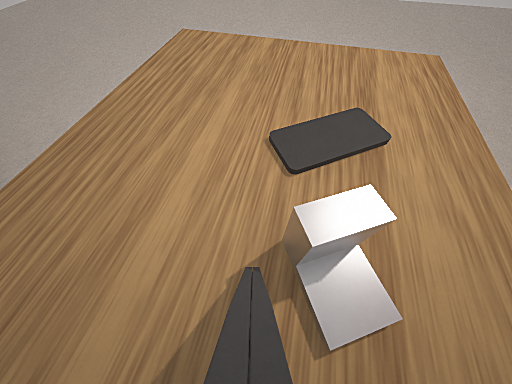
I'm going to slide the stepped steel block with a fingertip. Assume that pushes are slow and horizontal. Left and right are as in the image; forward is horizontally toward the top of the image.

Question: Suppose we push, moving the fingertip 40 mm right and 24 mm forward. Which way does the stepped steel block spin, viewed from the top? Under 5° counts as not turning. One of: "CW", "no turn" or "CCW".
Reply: CW
